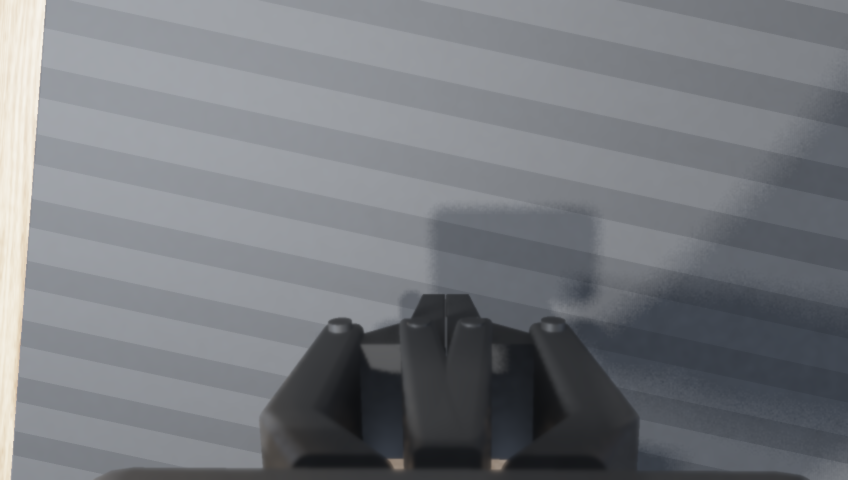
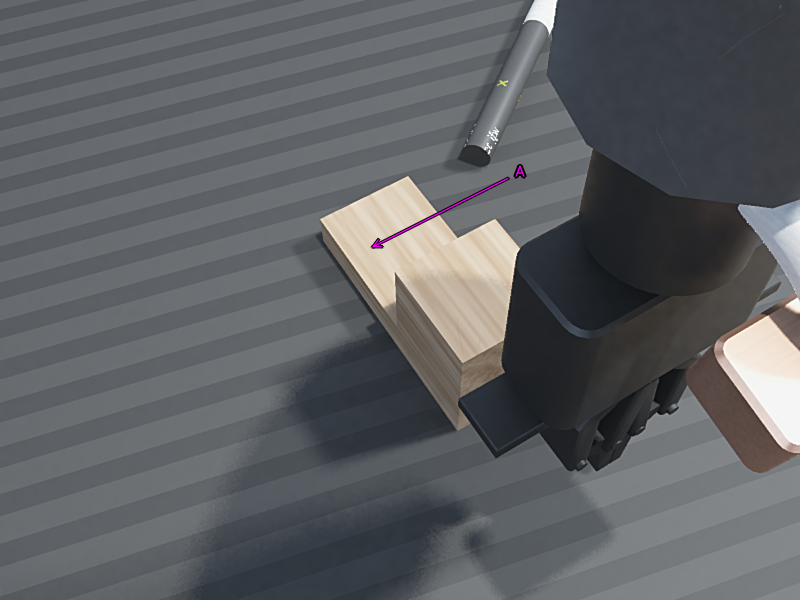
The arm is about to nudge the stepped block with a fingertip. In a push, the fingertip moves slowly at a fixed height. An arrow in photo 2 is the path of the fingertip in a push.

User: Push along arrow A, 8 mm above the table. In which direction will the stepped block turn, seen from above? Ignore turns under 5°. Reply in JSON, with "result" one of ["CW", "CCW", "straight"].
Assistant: {"result": "CCW"}

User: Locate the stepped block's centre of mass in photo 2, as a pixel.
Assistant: (453, 305)
